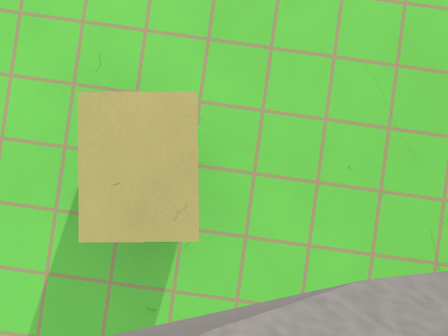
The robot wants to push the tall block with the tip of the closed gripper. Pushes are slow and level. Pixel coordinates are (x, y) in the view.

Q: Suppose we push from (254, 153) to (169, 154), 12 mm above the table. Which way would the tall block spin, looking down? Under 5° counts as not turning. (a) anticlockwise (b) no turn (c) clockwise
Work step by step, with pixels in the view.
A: In the view, it goes mostly left.
The center of mass is at (139, 172).
The push's line passes above the center of mass.
Pushing left, above the center of mass, turns it counterclockwise.
Answer: a
